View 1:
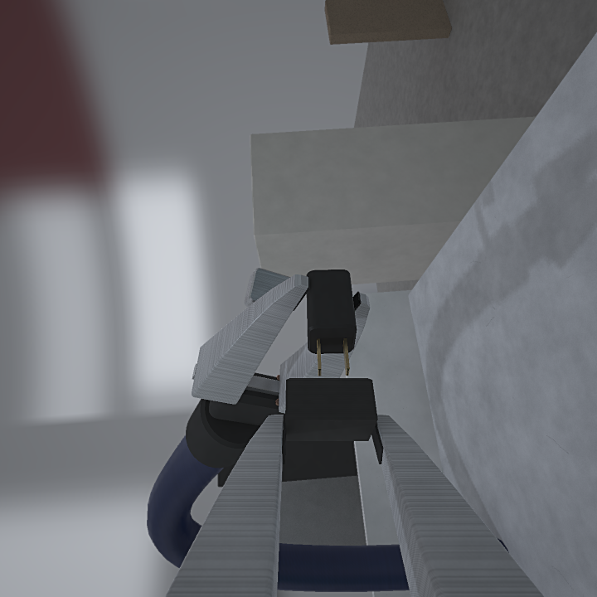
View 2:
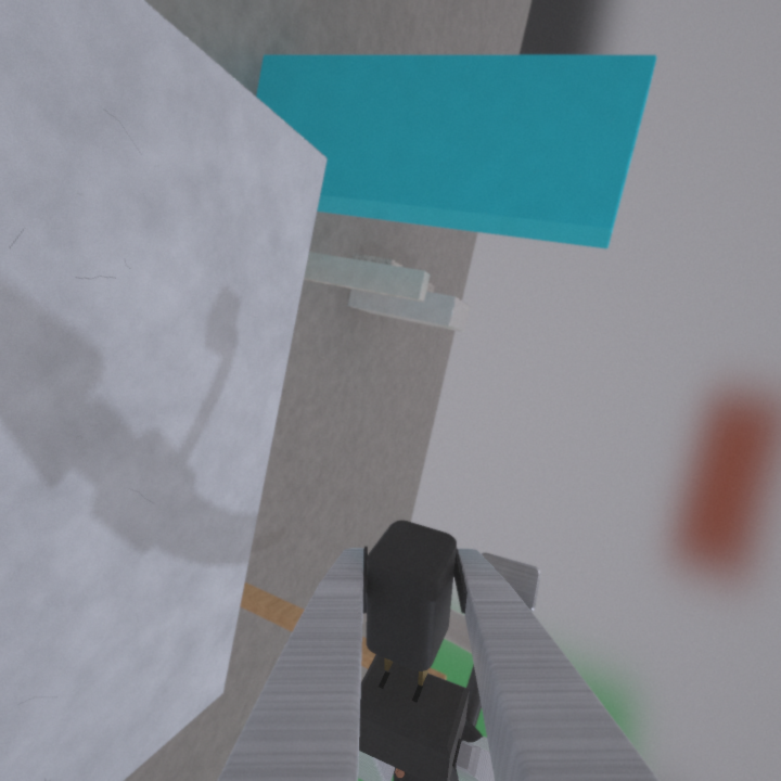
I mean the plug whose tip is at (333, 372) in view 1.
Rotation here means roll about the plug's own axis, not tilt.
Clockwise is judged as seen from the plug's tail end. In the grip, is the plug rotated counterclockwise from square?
no
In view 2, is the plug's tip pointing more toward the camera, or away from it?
away
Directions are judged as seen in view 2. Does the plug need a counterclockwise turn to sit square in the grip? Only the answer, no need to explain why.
yes
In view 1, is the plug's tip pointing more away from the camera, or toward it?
toward
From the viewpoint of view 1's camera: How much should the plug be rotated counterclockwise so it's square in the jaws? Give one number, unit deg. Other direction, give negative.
-26
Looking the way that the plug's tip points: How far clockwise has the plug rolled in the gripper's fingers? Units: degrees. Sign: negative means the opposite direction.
26
